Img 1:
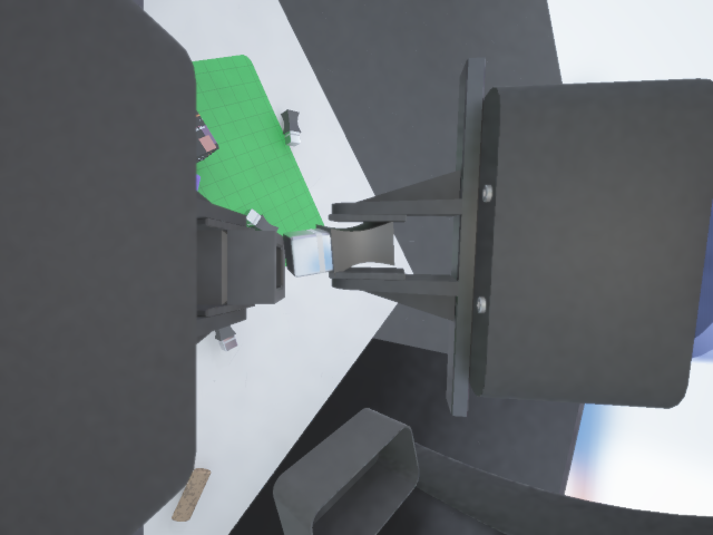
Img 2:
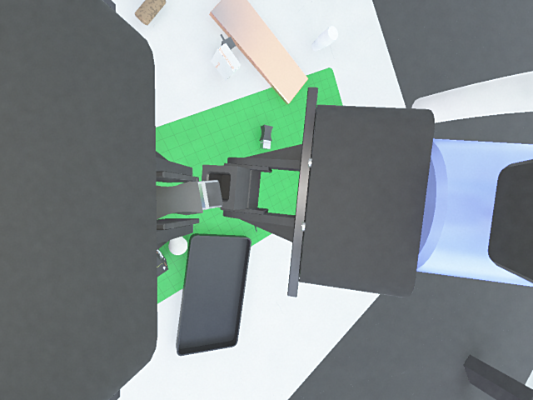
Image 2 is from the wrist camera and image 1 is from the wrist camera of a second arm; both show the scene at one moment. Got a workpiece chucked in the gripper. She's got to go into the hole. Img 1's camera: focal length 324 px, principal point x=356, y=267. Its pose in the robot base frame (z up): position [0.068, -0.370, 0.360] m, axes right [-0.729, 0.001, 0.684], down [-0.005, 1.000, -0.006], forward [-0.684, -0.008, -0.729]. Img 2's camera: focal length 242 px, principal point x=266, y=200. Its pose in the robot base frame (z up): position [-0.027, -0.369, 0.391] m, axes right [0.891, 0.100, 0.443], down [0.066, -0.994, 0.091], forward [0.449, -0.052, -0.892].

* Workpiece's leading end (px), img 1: x=288, y=254
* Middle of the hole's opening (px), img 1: x=280, y=267
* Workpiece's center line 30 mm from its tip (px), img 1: x=364, y=243
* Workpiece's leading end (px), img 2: x=213, y=194
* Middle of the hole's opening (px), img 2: x=217, y=186
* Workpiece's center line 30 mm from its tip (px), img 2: x=158, y=202
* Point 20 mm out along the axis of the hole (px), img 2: x=192, y=184
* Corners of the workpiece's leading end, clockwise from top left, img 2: x=205, y=184, x=218, y=180, x=223, y=205, x=209, y=207
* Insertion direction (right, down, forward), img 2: [0.42, -0.01, 0.91]
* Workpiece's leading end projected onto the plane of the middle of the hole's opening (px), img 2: x=217, y=194
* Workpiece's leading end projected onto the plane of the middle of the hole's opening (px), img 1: x=280, y=254
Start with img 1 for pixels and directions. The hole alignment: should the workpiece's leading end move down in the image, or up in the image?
Down
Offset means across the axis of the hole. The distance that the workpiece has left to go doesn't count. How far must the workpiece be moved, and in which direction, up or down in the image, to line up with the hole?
4.6 mm down
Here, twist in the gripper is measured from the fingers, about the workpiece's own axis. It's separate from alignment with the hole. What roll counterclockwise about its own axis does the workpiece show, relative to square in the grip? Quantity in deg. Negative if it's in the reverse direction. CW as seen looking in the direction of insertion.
6
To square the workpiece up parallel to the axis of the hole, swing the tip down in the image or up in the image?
Up
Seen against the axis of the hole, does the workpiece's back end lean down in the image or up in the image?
Up
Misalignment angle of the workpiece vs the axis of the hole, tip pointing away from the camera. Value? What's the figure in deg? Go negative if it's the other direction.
-19
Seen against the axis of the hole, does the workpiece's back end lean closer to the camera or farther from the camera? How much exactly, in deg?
Farther, 19 deg
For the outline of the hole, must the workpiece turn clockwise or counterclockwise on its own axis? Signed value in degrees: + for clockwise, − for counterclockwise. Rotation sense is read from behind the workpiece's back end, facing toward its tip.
14
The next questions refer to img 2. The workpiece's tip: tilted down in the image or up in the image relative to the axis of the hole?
Up
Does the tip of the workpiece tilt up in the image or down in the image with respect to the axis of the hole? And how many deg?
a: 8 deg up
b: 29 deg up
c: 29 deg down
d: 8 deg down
a
